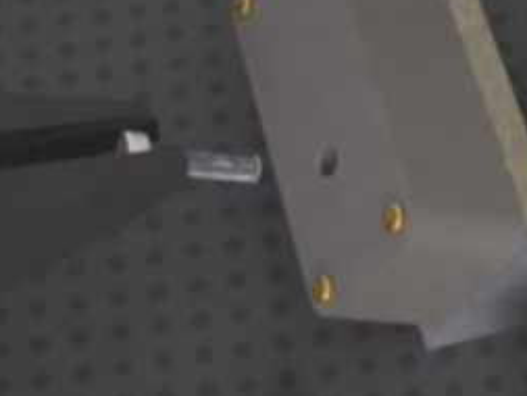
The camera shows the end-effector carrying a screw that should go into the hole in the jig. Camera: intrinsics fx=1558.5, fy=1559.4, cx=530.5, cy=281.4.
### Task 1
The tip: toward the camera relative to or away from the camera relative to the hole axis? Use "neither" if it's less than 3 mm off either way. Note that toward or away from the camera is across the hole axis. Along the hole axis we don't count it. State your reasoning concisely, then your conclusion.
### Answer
Tip at [256, 170], hole at [326, 161]
Gap along the axis ≈ 12.6 mm
Pushed straight in, it lands at [311, 178]
Its miss has a component of 12.9 px away from the camera
Scale that way ≈ 2.83 px/mm
Offset = 12.9 / 2.83 = 4.6 mm
So: away

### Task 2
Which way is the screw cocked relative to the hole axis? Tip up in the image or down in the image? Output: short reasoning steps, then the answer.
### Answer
Tip at [256, 170]
10 mm back along its center line: [206, 165]
If it were straight, that would be at [210, 163]
The difference has a component of 2.9 px down in the image
At about 5.3 px/mm, that's 2.9 / 5.3 = 0.5 mm
Its tail end leans asin(0.5 / 10) = 3° that way, so its tip points up in the image
So: up

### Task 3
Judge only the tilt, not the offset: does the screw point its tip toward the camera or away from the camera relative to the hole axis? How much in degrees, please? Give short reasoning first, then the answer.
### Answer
If it were straight, the screw would be seen about 59° from end-on
It's seen about 69° from end-on
Its tail end leans 69 - 59 = 10° away from the camera, so its tip points toward the camera
So: toward, 10°
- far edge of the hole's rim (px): [318, 159]
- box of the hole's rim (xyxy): [318, 145, 335, 176]
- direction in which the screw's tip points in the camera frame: [0.85, 0.05, 0.52]
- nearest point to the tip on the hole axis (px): [271, 151]
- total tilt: 11°
